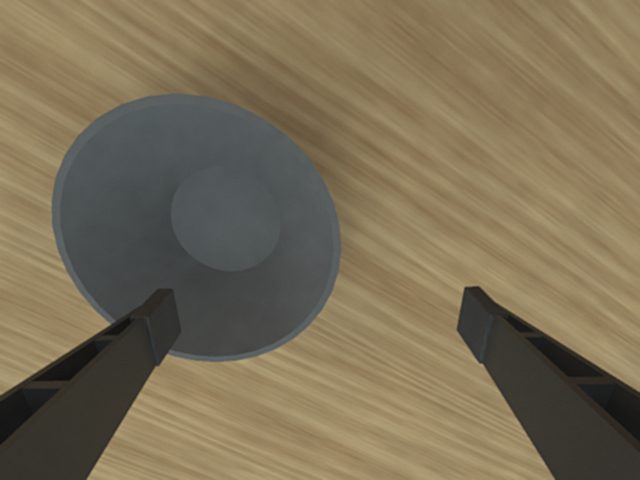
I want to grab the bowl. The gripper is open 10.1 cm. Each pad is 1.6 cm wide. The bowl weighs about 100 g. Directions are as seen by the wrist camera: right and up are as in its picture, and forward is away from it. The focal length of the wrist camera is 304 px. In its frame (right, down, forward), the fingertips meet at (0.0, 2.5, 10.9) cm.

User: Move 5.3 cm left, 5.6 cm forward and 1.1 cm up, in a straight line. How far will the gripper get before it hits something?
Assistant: About 6.1 cm

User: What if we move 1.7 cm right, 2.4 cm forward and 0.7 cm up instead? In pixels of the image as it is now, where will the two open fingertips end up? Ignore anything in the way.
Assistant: (243, 282) and (473, 280)

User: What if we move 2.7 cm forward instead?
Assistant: (206, 296) and (432, 295)

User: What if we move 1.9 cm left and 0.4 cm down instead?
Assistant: (124, 322) and (406, 319)

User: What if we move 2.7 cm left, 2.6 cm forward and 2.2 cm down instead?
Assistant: (145, 347) and (372, 345)

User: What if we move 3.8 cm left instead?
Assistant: (72, 310) and (354, 308)

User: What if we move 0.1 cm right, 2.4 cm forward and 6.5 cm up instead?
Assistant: (206, 149) and (437, 148)

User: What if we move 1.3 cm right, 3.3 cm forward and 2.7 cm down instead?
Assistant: (238, 351) and (454, 349)

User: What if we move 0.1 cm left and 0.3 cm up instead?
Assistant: (175, 302) and (456, 300)
